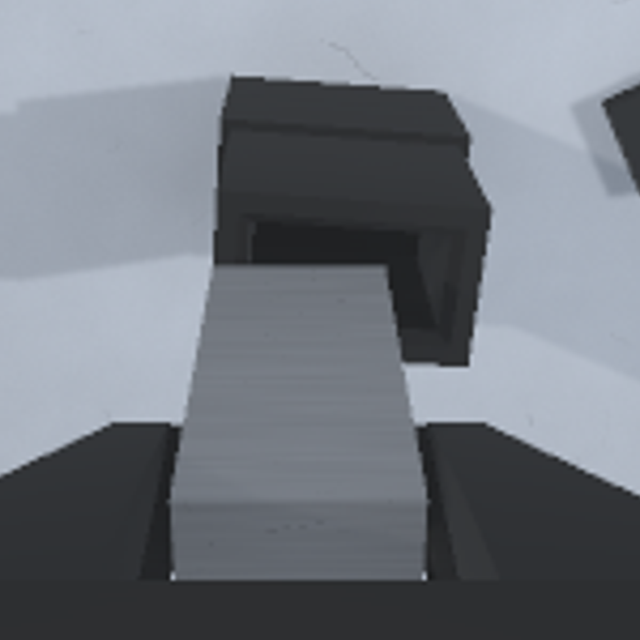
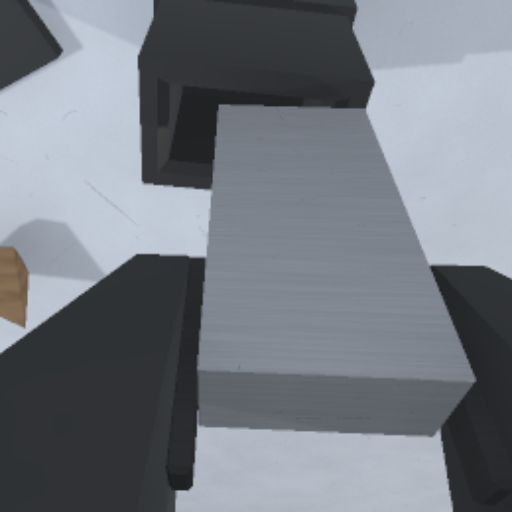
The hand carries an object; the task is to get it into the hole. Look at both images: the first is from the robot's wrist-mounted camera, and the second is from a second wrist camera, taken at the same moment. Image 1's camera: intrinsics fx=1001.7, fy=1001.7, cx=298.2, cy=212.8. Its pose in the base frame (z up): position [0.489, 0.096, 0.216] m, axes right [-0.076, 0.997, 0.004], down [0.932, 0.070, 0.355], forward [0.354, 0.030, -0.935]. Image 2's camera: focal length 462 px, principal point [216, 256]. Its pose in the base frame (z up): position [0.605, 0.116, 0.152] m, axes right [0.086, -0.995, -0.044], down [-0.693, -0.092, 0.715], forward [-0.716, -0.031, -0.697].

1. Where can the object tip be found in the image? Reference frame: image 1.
[298, 301]

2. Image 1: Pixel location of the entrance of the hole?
[347, 282]

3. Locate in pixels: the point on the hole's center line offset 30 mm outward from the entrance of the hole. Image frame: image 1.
[358, 376]

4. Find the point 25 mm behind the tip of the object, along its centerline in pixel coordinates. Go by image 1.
[298, 386]

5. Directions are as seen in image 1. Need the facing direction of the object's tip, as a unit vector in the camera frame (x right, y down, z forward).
[0.00, -0.38, 0.92]

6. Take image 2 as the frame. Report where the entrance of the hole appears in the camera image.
[247, 137]

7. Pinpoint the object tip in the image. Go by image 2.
[287, 135]

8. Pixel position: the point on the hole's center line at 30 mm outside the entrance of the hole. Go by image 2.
[247, 240]

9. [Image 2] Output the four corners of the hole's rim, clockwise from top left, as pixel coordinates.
[168, 88], [337, 106], [315, 179], [167, 165]

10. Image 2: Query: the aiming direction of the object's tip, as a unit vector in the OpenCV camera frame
[0.04, -0.69, 0.72]

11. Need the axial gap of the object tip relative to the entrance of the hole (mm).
2

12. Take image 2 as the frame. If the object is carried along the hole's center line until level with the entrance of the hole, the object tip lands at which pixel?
[286, 129]

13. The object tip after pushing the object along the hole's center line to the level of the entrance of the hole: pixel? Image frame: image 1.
[298, 294]

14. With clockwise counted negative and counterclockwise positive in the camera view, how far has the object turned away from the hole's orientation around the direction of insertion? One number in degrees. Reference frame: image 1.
+4°

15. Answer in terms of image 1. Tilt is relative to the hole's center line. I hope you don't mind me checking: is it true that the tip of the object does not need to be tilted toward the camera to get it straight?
Yes

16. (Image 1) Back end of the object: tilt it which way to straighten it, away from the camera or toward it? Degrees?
Toward the camera, 2°

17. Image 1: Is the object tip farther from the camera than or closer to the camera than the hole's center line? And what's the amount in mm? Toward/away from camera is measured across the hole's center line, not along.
2 mm farther

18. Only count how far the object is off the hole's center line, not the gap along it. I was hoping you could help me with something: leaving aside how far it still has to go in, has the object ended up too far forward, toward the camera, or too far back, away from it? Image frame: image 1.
back

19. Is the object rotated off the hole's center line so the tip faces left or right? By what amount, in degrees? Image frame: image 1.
0°

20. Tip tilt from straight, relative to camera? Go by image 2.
2° away from the camera.

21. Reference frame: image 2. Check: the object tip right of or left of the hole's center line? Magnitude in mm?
8 mm right

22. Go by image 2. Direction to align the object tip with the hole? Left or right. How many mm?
8 mm left
